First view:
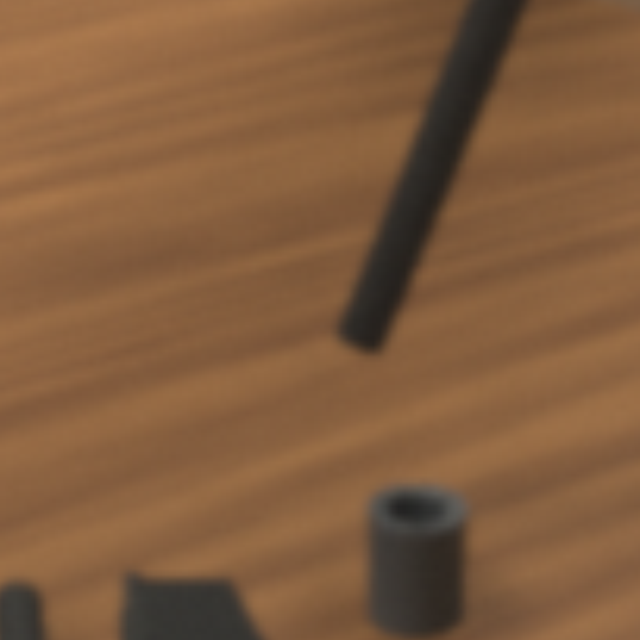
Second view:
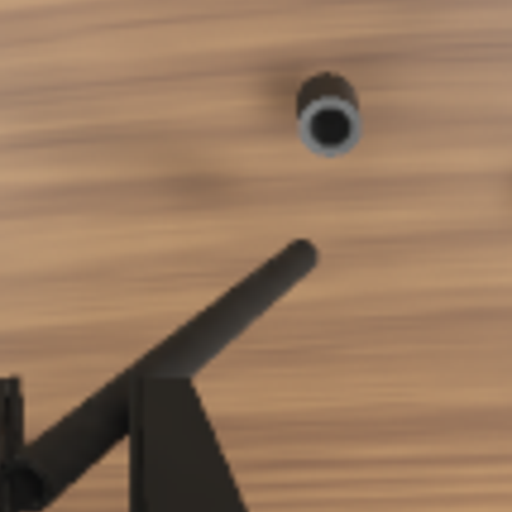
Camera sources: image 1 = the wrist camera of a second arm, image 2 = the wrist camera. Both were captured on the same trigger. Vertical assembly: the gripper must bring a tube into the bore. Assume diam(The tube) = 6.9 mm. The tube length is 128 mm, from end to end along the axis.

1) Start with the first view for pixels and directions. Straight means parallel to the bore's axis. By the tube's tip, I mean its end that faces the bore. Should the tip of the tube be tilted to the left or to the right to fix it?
The tip should be tilted to the right.
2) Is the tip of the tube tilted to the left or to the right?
The tip is tilted to the left.
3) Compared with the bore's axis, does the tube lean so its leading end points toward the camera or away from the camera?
Away
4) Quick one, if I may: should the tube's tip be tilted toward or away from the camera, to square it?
Toward
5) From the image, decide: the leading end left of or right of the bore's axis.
Left
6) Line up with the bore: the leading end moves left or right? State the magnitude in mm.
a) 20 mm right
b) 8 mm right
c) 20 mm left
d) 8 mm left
b
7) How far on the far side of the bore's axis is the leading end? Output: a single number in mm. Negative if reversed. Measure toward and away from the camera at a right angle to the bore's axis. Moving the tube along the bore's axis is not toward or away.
22
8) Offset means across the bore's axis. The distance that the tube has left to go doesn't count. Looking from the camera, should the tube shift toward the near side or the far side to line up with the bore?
Near side
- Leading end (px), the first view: (360, 339)
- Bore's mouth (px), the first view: (417, 507)
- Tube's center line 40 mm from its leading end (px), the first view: (466, 78)
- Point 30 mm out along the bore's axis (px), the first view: (419, 291)
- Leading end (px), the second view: (301, 256)
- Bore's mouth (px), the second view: (330, 127)
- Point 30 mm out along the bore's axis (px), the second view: (336, 185)
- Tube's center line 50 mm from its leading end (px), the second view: (229, 315)
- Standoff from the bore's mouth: 13 mm
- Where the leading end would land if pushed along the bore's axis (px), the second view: (300, 227)
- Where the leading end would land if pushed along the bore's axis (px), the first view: (360, 429)
